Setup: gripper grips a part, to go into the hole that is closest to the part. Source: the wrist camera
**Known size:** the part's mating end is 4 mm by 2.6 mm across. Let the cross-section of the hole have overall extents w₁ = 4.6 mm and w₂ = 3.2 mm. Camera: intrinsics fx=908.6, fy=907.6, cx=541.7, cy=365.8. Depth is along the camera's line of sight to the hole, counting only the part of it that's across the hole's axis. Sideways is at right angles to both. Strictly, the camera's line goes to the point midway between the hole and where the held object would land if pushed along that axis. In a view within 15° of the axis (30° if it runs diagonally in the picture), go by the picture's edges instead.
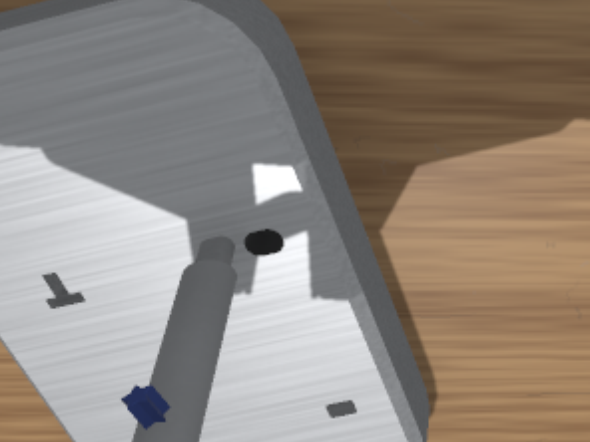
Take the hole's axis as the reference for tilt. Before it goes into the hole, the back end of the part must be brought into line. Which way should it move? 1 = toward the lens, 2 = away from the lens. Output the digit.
1
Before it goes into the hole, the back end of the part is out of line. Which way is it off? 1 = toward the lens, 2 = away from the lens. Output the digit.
2
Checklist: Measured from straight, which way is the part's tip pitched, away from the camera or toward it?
The tip is pitched 8° toward the camera.
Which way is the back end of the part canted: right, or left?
It's canted right.
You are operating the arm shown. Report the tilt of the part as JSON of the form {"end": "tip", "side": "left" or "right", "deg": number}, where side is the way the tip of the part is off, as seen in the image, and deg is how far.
{"end": "tip", "side": "left", "deg": 7}
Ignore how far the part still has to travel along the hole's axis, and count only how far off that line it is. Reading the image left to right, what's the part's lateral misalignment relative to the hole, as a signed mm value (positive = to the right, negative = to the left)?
-4 mm
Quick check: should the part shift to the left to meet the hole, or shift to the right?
It should shift to the right.
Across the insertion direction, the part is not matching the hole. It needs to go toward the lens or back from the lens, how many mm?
Toward the lens, 3 mm.
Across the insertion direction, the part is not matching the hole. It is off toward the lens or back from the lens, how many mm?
Back from the lens, 3 mm.
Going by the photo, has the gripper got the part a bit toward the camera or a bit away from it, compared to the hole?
A bit away from the camera, 3 mm.
